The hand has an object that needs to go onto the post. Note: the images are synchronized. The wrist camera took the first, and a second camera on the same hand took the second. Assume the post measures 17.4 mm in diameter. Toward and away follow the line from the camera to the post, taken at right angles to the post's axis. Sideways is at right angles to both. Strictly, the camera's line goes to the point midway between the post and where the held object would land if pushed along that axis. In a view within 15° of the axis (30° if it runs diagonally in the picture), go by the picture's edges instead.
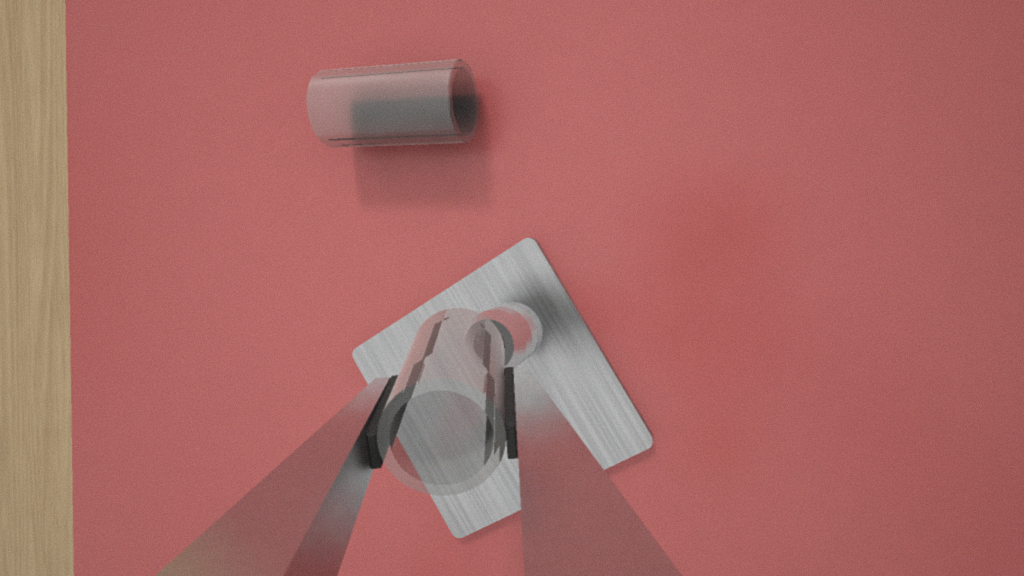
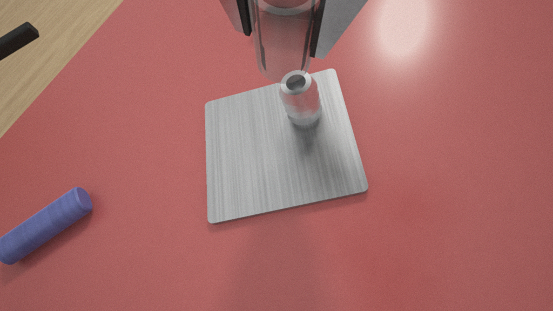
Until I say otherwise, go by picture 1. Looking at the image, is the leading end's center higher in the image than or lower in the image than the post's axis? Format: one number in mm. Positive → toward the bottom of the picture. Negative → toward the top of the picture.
-2.1

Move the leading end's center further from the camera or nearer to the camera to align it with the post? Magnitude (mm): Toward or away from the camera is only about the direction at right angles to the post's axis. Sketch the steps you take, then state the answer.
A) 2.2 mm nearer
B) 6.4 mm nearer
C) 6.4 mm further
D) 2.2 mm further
Picture 1: leading end at [458, 351], post at [488, 345]
Picture 2: leading end at [283, 58], post at [295, 82]
Let g be the gap along the axis, d the offset away from picture 1's camera, and s the offset downward in picture 1
s ≈ -2.1 mm
In picture 1 it looks 7.1 mm out along the axis: 0.39 g + 0.92 d + 0.02 s = 7.1
In picture 2 it looks 10.4 mm out along the axis: 0.66 g + 0.09 d - 0.75 s = 10.4
Solving: g = 13.1 mm, d = 2.2 mm
Final answer: A

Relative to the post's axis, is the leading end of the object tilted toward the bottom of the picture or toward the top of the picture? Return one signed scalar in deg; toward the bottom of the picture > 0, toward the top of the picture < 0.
-16

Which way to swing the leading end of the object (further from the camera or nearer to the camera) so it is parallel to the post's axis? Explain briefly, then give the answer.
Leading end at [458, 351]
30 mm back along its center line: [448, 405]
If it were straight, that would be at [397, 382]
The difference has a component of 28.8 px nearer to the camera
At about 4.61 px/mm, that's 28.8 / 4.61 = 6.2 mm
Its rear end leans asin(6.2 / 30) = 12° that way, so its leading end points further from the camera
Final answer: nearer
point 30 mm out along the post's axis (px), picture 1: [440, 371]
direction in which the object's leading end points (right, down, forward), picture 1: [-0.03, -0.25, 0.97]
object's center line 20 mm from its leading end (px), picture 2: [284, 29]
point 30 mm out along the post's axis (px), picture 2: [279, 27]
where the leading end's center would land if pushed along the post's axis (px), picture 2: [290, 79]
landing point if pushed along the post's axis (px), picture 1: [478, 341]
